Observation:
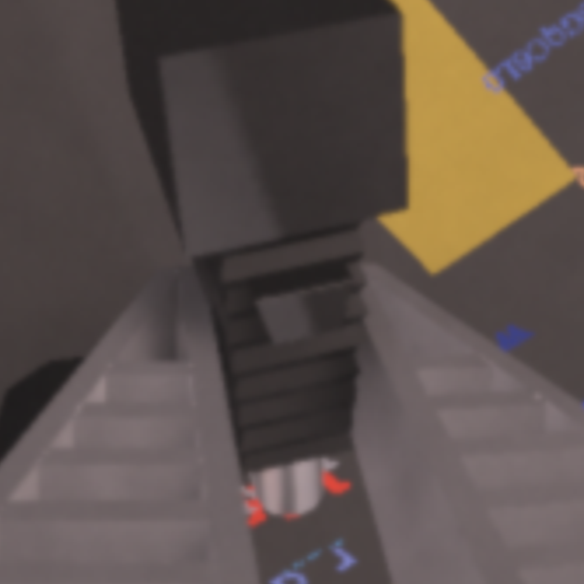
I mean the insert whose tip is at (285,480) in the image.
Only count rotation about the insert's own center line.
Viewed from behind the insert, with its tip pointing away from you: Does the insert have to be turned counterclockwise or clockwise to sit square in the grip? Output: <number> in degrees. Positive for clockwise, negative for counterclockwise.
8
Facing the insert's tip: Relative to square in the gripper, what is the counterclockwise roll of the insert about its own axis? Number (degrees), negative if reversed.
-8
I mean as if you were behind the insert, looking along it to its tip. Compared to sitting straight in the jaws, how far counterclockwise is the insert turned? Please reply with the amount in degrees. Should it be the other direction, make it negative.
8
